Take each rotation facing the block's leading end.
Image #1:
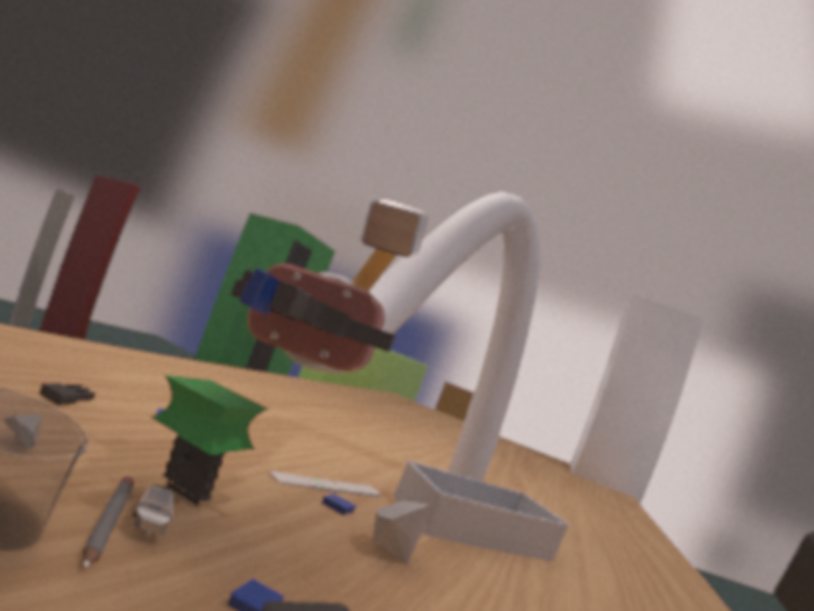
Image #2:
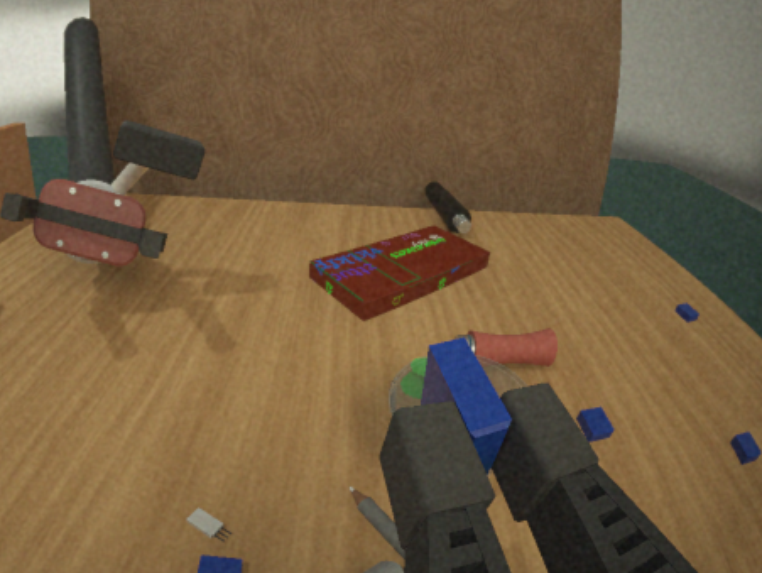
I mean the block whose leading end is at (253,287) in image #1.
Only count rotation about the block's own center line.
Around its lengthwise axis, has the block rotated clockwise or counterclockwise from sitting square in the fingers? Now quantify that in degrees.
Clockwise, 8 degrees
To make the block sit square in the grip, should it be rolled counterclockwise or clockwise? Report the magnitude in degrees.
Counterclockwise, 8 degrees
